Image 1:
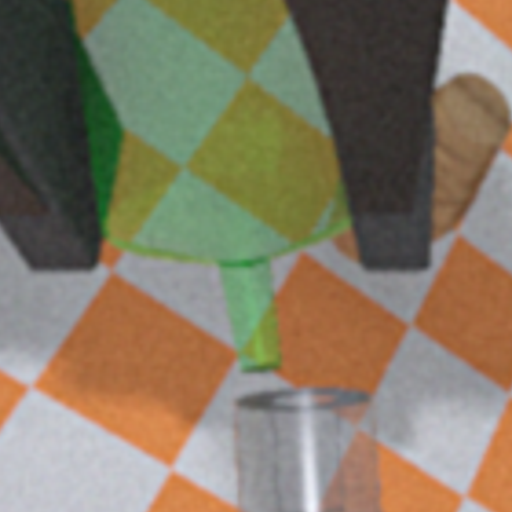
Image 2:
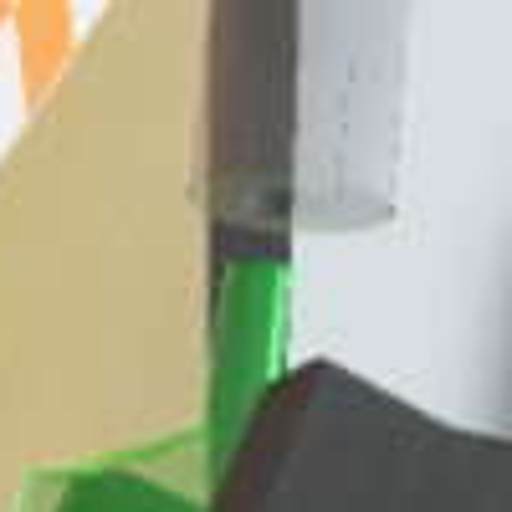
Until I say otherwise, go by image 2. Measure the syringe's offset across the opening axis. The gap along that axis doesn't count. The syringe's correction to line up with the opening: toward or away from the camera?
Toward
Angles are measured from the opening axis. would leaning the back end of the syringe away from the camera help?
no
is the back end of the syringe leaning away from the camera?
yes
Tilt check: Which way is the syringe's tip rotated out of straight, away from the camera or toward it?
The tip is rotated 6° toward the camera.
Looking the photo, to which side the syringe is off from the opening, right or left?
Left
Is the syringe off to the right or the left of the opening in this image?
The left
